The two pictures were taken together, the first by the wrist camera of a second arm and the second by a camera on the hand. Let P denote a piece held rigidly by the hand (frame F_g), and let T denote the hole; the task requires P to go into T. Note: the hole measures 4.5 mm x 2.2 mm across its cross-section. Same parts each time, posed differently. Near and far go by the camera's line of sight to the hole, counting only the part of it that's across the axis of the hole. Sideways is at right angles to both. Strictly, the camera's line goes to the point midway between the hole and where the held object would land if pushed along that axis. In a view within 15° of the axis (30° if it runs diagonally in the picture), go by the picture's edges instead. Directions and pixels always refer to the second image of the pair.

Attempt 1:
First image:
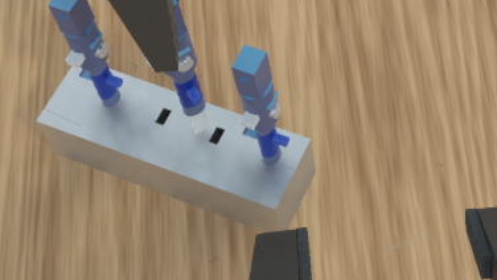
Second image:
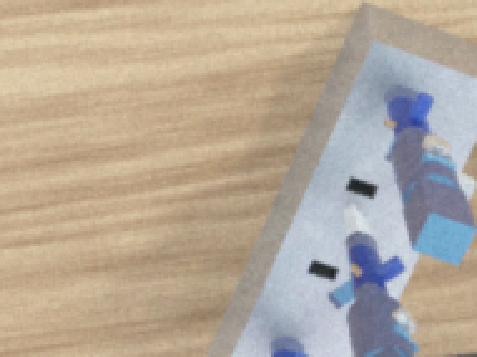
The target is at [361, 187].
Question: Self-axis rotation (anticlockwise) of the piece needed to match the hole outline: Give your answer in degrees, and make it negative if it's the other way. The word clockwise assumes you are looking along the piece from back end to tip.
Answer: 33

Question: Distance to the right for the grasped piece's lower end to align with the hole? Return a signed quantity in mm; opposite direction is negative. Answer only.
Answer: 1.8

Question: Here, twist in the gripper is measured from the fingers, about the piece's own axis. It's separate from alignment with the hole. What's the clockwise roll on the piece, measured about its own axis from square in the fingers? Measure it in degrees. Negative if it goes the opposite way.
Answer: -30

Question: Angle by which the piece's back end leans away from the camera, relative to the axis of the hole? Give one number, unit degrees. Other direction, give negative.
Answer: 0

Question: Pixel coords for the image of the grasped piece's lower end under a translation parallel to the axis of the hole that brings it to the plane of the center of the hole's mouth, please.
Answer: [354, 209]

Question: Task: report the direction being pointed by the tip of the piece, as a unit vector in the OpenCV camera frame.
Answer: [-0.09, -0.45, 0.89]

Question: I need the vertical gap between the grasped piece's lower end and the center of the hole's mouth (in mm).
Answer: 2.2 mm

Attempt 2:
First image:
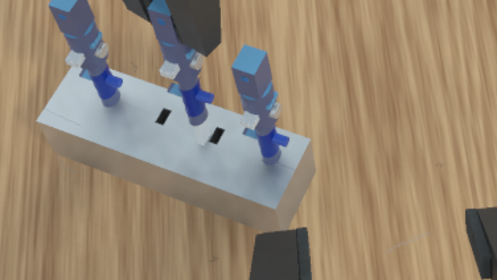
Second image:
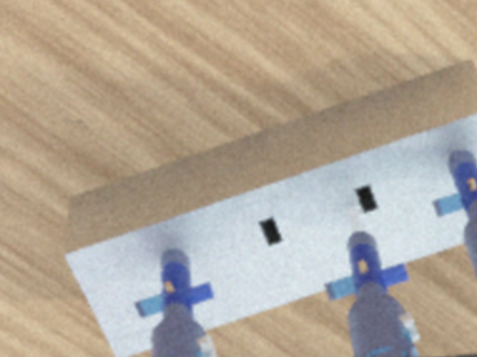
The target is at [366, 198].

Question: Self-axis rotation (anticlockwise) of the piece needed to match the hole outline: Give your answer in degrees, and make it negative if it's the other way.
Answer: 0

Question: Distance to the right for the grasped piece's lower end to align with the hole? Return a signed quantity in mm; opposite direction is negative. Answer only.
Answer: 2.3

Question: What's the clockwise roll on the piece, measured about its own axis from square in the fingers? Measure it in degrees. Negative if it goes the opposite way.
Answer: -14

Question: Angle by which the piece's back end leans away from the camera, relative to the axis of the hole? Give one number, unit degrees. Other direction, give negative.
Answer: -4

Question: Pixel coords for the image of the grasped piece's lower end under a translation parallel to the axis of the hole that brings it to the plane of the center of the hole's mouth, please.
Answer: [356, 215]

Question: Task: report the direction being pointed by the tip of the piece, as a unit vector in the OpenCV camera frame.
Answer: [-0.09, -0.45, 0.89]

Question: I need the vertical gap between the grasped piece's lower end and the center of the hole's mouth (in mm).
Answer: 0.3 mm

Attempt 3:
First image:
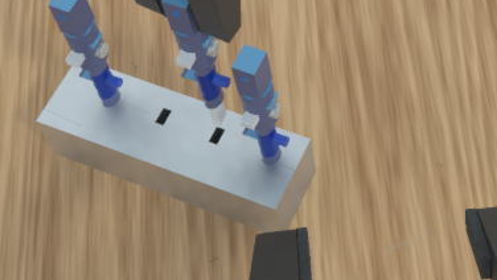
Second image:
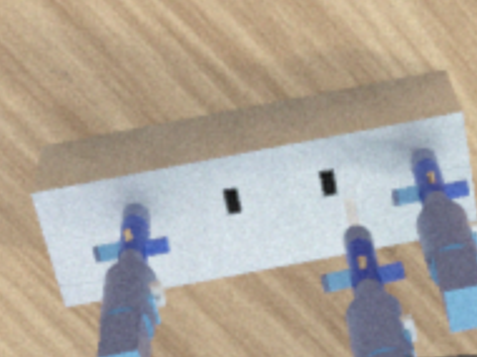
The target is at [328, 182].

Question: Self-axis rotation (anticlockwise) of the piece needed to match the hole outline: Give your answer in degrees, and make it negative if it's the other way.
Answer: -2

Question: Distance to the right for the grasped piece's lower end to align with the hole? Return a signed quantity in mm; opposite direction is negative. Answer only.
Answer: -2.8

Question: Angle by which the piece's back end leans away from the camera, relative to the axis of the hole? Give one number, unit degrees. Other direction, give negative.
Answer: 2

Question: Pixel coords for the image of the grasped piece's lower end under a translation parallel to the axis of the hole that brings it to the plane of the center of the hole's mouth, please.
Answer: [345, 179]

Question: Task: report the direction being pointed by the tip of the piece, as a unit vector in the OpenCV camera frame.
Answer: [-0.11, -0.47, 0.87]

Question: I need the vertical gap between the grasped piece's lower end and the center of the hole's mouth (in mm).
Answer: 10.3 mm

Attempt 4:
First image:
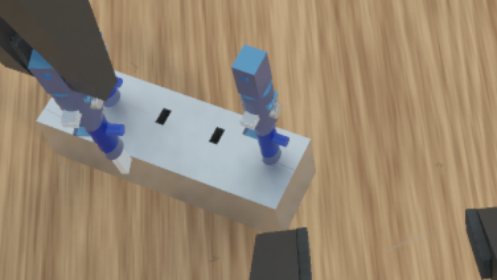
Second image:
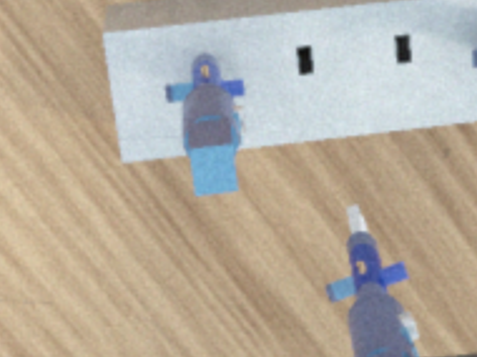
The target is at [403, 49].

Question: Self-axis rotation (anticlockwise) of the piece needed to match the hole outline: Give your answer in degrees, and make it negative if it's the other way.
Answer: -17

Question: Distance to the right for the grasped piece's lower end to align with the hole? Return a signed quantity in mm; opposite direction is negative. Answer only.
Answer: 16.9

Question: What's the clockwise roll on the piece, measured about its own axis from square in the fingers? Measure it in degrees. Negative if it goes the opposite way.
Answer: -17

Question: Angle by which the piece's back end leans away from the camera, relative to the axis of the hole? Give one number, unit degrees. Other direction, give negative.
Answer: 4

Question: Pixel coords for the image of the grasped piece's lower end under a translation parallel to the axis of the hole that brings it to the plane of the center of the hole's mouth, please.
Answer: [346, 184]

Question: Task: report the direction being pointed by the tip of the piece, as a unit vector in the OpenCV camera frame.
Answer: [-0.09, -0.45, 0.89]

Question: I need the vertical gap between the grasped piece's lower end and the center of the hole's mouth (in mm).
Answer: 13.9 mm

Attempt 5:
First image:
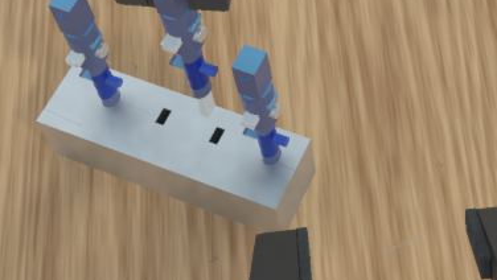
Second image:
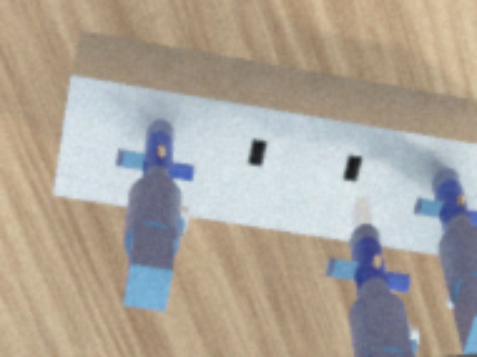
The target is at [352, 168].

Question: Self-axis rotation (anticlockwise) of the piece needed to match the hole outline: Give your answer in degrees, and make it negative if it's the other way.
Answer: 0

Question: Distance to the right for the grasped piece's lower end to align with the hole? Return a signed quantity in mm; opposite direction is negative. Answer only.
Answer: 0.1

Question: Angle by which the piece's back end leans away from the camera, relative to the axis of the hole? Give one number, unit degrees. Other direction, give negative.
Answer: 0

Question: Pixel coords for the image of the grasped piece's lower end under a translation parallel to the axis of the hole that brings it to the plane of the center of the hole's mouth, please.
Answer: [352, 168]

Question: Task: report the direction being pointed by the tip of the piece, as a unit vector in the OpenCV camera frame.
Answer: [-0.08, -0.48, 0.87]

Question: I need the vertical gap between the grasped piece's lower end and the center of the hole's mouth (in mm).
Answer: 12.8 mm
